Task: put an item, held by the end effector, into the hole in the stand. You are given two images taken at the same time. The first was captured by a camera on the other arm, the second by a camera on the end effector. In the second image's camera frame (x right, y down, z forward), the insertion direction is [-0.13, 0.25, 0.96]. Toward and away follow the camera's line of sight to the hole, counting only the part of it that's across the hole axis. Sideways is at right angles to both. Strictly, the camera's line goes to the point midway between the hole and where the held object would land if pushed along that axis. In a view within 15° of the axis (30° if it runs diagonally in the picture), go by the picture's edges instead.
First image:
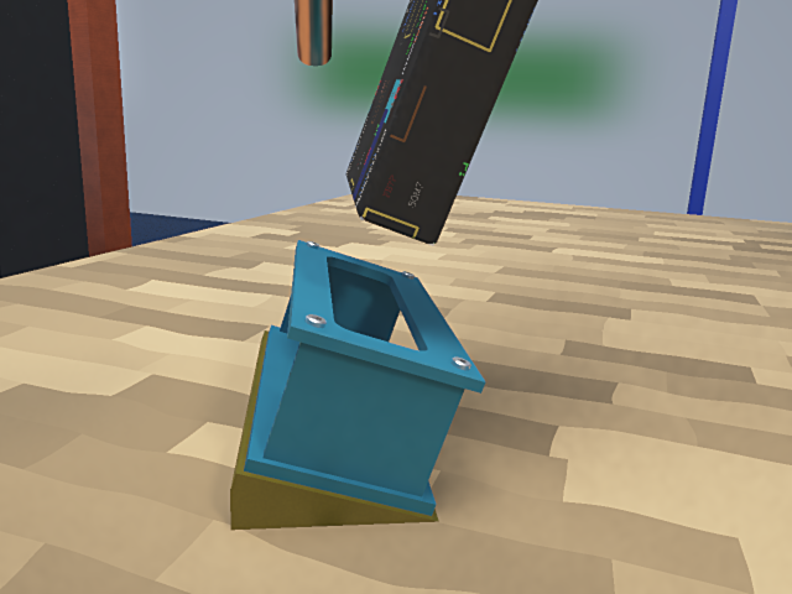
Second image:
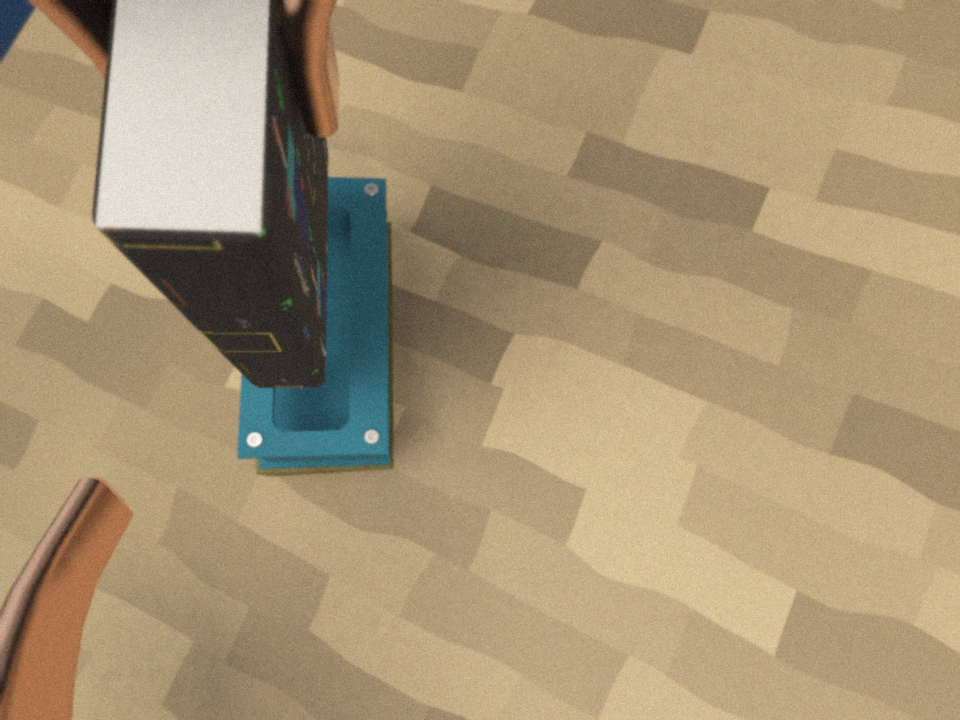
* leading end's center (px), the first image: (382,205)
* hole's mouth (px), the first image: (368,295)
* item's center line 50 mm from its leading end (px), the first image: (447,40)
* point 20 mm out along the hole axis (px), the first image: (390,232)
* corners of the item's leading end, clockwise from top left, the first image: (346,176), (398,195), (434,246), (360,219)
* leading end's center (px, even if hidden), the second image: (291,261)
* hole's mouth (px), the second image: (313,312)
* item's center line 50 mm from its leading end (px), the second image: (265,182)
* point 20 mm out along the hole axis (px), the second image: (305,291)
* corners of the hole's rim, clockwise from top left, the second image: (280,203), (351,205), (349,430), (271,432)
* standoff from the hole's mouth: 26.2 mm
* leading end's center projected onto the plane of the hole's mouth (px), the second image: (302,292)
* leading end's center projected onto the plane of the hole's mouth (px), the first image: (355,285)
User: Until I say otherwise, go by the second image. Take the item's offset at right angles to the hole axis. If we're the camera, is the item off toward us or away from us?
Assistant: away from us
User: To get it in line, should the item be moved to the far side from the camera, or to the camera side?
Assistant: To the camera side, 8.2 mm.
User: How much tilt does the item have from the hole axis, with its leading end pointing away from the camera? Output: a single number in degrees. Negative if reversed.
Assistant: 3
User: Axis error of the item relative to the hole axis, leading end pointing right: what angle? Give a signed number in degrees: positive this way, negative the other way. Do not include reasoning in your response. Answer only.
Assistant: -1
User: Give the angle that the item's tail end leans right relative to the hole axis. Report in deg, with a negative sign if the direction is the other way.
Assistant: 1
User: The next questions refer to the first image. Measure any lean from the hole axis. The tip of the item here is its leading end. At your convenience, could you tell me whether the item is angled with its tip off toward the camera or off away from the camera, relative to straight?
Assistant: Away
